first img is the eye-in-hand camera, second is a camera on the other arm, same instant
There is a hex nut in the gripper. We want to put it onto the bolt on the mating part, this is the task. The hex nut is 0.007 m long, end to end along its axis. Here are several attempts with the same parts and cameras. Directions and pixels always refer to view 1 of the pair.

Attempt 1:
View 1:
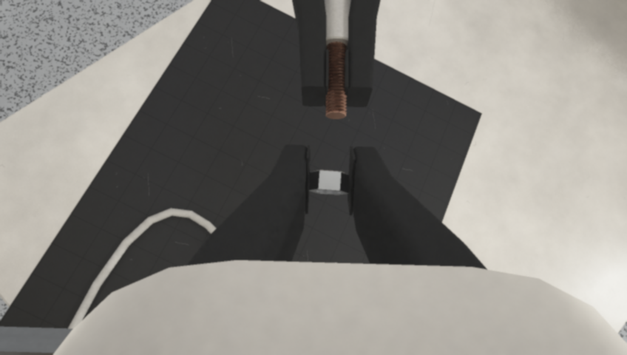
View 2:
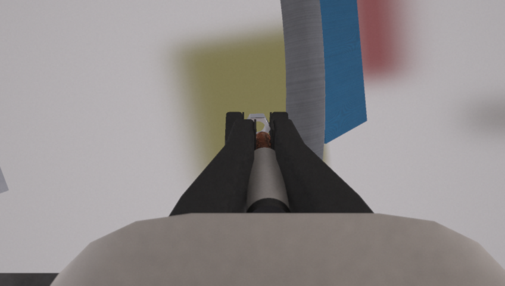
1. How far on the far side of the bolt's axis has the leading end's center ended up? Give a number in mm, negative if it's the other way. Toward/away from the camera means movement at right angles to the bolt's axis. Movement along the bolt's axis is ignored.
-2.4
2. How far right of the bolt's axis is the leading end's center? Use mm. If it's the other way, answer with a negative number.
-2.0
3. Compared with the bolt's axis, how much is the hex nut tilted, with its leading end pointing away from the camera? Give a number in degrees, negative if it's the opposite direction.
-3
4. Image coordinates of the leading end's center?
(329, 173)
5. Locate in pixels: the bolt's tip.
(335, 115)

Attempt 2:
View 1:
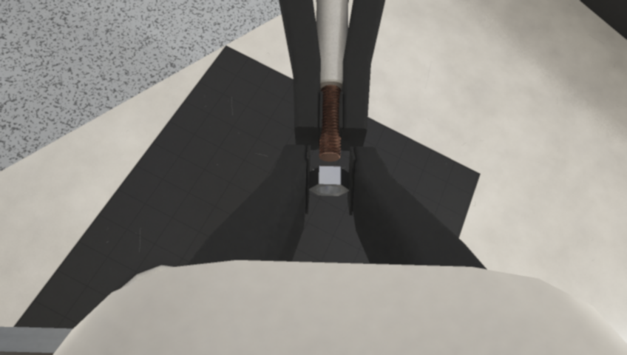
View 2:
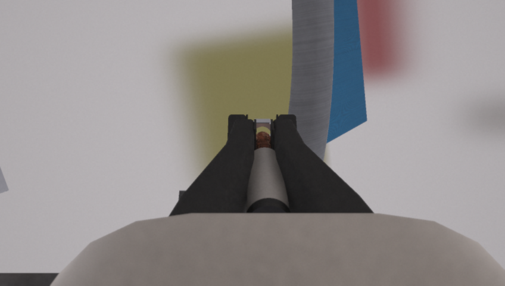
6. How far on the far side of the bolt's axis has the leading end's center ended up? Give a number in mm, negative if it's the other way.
0.0
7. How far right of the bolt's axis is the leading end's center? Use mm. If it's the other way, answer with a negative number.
0.0
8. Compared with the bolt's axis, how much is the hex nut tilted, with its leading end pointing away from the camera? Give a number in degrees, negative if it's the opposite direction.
0
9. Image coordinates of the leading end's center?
(329, 172)
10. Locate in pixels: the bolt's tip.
(329, 157)

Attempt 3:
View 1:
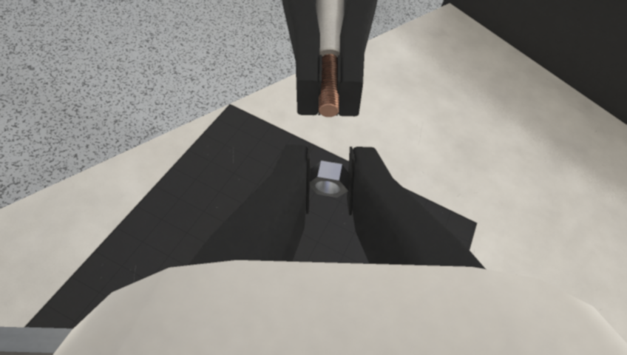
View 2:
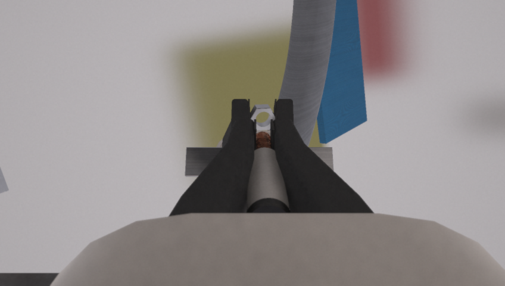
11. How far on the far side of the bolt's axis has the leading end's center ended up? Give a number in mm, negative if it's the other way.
1.7
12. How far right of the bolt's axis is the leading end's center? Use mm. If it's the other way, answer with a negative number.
1.0
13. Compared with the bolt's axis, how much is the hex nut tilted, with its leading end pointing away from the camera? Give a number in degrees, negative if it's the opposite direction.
-3
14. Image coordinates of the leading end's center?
(330, 171)
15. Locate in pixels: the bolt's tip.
(328, 111)

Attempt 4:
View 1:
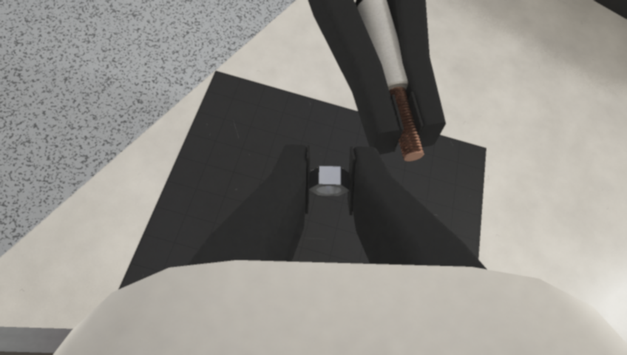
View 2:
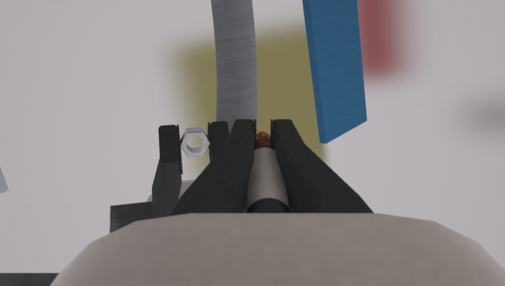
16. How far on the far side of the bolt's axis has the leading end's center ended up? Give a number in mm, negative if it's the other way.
-9.7
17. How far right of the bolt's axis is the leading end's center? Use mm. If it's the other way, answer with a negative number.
-31.2
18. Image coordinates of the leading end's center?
(329, 172)
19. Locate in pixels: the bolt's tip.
(413, 157)

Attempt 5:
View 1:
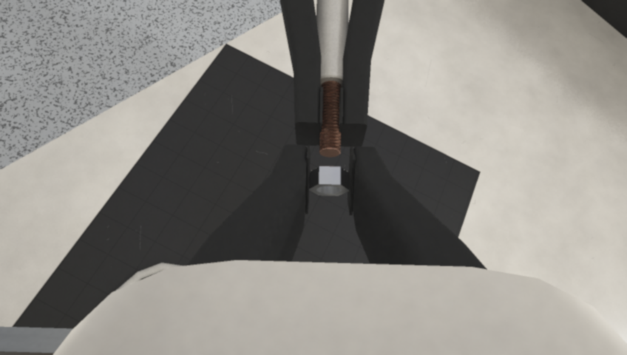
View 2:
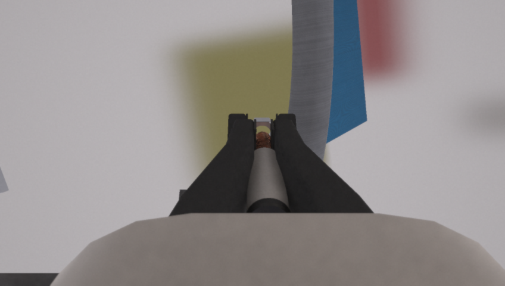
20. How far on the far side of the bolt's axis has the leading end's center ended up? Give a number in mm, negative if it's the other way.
0.0
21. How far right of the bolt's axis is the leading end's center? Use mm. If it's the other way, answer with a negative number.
-0.1
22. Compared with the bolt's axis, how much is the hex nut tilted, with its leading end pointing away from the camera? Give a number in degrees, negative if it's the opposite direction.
0
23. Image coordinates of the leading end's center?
(329, 172)
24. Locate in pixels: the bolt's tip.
(329, 153)
